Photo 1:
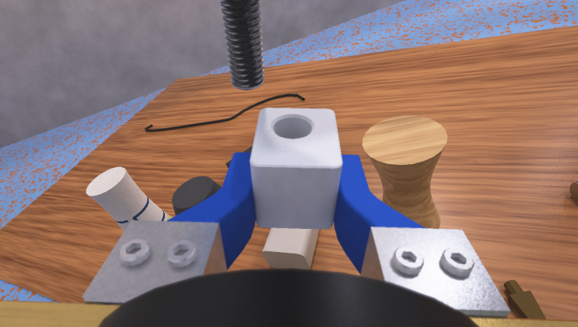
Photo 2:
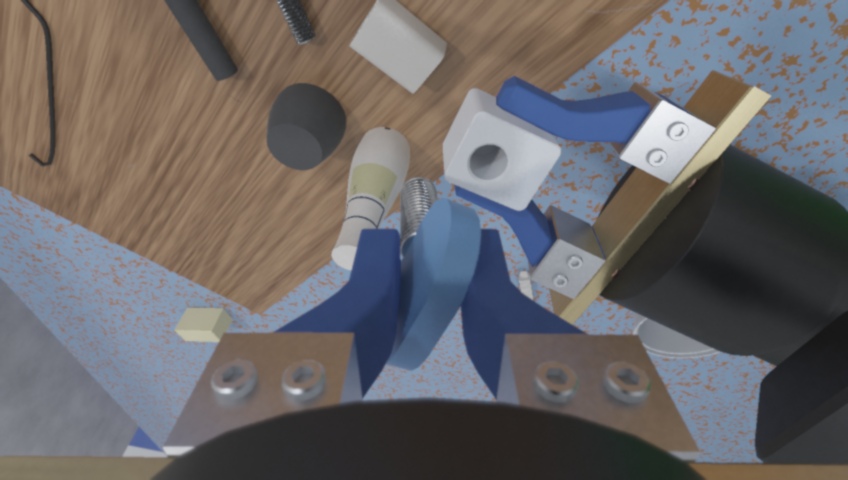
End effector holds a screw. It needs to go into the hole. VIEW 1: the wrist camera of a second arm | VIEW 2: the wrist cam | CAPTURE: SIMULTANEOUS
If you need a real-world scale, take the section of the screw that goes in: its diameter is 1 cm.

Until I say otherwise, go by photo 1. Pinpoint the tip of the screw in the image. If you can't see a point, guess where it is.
(247, 82)

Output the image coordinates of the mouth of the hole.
(292, 125)

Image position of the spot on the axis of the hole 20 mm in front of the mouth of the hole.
(293, 51)

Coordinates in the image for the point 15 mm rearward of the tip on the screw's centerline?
(242, 30)

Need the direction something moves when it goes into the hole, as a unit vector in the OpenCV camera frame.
[0.00, 0.76, 0.65]

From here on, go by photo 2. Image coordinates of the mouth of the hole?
(488, 163)

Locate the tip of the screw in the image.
(418, 192)

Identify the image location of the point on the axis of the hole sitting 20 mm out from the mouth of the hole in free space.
(498, 198)

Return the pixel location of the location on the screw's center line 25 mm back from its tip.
(421, 245)

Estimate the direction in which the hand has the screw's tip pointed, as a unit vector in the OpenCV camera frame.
[-0.03, -0.56, 0.83]

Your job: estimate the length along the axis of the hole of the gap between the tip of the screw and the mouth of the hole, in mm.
5.1

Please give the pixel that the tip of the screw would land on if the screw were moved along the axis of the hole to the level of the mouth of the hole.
(419, 184)

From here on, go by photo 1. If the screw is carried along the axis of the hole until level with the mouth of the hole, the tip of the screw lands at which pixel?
(249, 97)

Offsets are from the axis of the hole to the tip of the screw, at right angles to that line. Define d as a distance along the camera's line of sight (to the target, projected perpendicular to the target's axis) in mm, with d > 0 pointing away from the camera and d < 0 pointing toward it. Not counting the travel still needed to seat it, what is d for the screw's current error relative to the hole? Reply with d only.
16.1

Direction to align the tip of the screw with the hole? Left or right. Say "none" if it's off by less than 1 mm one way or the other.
right

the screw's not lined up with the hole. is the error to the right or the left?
to the left

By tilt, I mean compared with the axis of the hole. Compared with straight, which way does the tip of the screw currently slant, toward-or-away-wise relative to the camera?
Away from the camera

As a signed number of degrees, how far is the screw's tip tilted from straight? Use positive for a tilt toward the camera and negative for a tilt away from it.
-3°
